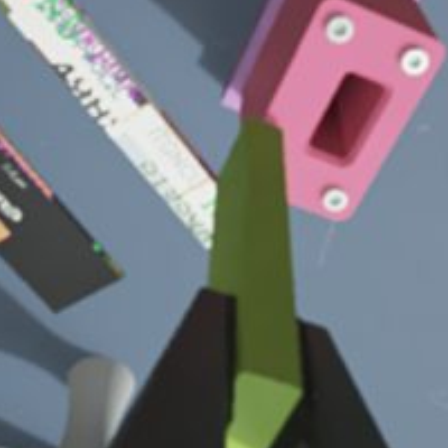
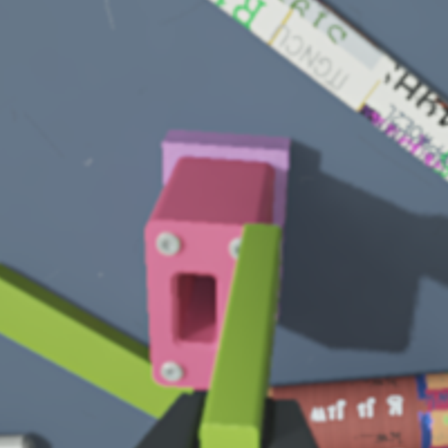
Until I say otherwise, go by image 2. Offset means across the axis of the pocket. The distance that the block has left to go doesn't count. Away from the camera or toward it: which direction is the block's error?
Toward the camera.

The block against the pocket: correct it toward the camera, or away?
away

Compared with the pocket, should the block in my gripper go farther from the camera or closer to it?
It should go farther from the camera.

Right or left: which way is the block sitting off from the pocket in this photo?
right

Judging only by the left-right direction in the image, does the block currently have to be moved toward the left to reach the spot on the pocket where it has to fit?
Yes

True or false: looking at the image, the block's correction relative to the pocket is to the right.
False
